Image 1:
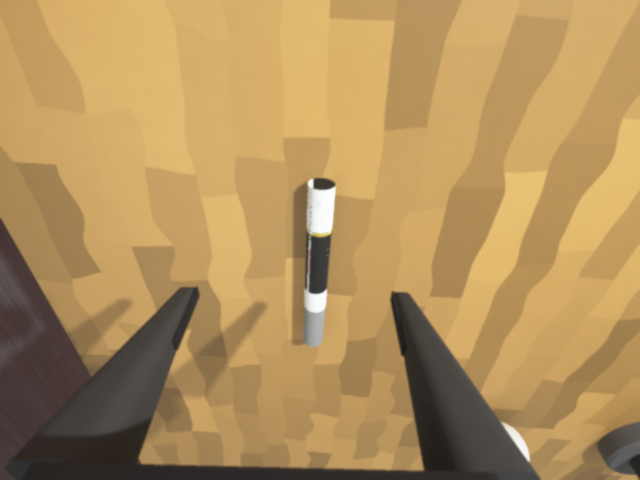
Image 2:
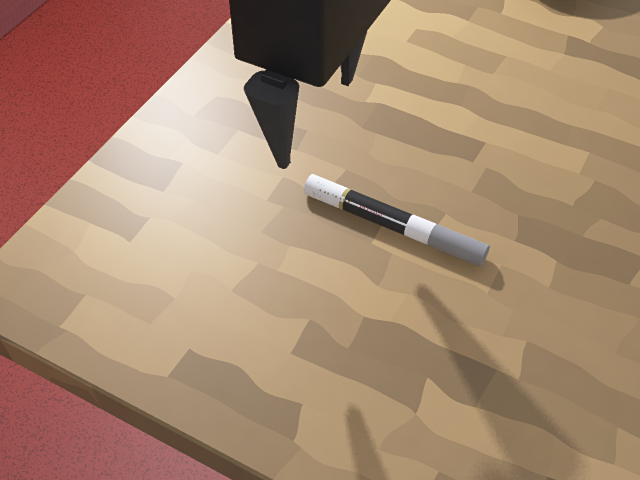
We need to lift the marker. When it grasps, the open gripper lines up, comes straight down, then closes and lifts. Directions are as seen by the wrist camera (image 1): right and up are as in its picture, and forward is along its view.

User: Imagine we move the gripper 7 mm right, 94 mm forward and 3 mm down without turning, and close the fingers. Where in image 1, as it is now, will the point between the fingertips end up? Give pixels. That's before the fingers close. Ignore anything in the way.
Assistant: [314, 276]

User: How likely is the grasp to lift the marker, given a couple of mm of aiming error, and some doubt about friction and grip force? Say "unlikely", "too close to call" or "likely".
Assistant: too close to call
